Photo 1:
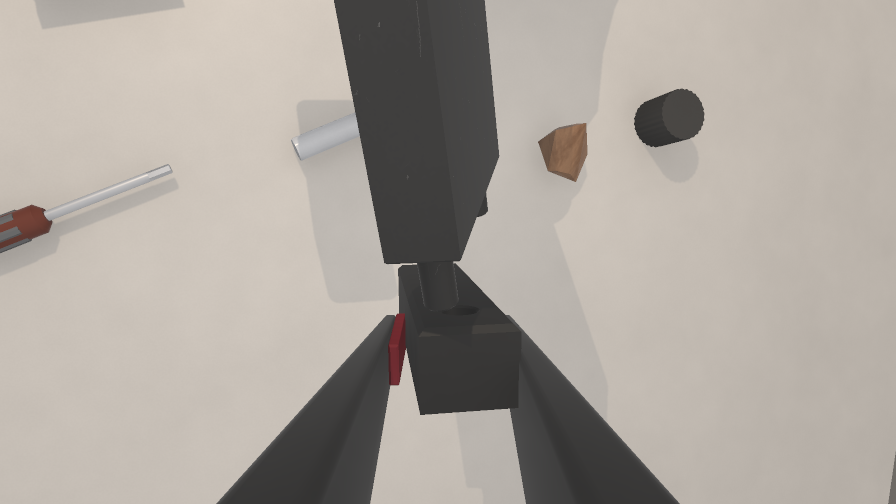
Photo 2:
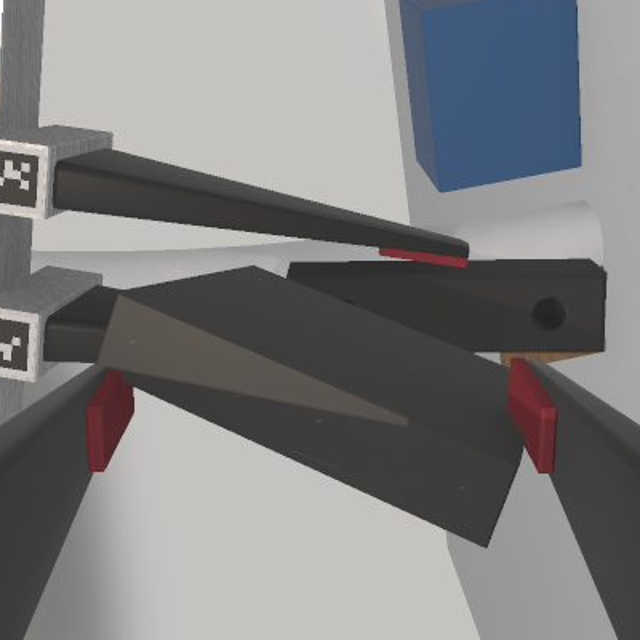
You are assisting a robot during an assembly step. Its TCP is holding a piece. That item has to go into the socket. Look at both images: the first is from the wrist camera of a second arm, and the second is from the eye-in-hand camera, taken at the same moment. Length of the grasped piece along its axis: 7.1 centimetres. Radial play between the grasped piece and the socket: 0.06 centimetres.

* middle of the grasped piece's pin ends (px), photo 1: (461, 251)
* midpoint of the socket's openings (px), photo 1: (444, 287)
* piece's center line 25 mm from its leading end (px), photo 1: (447, 139)
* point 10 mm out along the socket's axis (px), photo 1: (443, 246)
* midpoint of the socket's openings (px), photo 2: (446, 315)
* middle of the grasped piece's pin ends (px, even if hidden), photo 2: (392, 339)
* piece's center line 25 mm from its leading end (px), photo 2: (365, 359)
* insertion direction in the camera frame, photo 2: [0.04, -0.19, 0.98]
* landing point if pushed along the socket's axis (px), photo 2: (390, 326)
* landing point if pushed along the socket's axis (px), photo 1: (462, 298)

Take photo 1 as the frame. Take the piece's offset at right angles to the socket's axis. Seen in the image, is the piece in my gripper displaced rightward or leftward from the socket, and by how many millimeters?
Rightward, 4.2 mm

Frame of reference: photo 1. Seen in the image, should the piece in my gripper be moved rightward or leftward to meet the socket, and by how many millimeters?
Leftward, 4.2 mm

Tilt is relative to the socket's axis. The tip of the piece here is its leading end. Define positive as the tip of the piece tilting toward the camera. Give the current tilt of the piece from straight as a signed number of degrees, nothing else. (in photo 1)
-15.4

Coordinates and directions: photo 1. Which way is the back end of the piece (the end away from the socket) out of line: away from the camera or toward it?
Toward it

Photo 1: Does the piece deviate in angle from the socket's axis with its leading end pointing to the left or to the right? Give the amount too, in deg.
right, 6.5 degrees

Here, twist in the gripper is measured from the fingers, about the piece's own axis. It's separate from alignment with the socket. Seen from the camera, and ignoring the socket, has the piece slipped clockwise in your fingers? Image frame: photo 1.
Yes

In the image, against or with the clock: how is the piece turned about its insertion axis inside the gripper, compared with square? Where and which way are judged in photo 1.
with the clock

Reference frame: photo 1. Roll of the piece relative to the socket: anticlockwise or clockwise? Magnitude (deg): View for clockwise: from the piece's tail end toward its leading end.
clockwise, 19.4 degrees

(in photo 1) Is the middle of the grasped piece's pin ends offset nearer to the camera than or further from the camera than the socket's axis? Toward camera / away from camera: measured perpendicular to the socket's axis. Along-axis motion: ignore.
nearer
